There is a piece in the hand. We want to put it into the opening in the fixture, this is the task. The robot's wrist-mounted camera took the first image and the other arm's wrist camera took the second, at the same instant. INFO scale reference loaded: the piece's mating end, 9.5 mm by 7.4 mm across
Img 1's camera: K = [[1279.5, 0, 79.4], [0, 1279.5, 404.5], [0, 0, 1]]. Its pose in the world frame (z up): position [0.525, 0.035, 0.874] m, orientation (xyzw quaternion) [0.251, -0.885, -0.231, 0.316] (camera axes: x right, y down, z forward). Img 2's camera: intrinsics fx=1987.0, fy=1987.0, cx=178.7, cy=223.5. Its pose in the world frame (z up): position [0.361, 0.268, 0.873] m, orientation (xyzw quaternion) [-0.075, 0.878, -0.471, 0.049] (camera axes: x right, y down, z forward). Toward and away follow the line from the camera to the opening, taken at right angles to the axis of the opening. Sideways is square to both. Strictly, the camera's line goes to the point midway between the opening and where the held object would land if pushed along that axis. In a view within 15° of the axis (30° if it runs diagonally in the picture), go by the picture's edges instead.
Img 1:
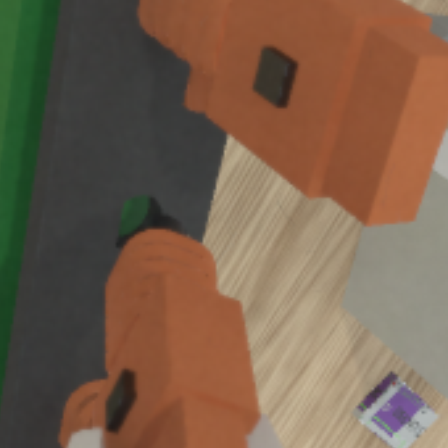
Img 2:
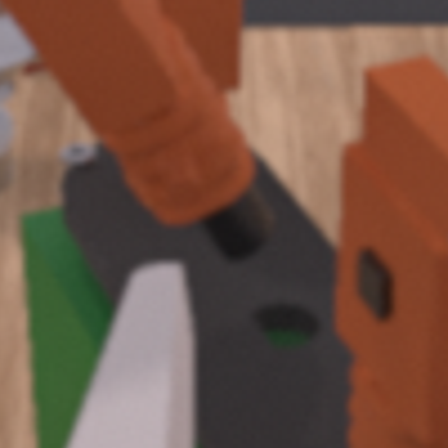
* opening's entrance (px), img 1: (135, 223)
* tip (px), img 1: (157, 240)
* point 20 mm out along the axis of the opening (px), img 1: (198, 285)
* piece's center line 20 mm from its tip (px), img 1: (161, 308)
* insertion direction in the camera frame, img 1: [-0.44, -0.57, 0.69]
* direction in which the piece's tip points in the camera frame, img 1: [0.02, -0.58, 0.82]
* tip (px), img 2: (241, 235)
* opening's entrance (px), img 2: (282, 325)
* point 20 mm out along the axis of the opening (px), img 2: (284, 197)
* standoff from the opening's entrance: 13 mm
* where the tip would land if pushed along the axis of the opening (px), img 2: (241, 315)
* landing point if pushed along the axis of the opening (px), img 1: (118, 202)

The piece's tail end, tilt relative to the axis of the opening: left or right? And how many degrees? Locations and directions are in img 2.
25° left

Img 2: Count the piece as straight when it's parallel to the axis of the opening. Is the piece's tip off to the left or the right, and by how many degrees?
The right, 25°

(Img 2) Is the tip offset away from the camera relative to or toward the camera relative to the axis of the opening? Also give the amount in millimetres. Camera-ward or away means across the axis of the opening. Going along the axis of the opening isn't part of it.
2 mm away

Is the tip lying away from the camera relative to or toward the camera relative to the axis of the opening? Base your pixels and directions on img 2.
away

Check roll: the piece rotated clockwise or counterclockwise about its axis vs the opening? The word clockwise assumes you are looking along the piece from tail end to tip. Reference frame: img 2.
clockwise

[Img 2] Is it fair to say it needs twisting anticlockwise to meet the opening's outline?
Yes

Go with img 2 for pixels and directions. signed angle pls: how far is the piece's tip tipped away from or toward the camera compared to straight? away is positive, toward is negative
+12°

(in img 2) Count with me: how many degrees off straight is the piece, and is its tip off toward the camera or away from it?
12 degrees, away from the camera.

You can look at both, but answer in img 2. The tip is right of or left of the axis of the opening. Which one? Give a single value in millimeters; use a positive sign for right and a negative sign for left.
-5

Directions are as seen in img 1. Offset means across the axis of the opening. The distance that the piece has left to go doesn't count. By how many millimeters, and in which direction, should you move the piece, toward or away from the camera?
6 mm away from the camera

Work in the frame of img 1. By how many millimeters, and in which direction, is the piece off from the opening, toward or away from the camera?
6 mm toward the camera
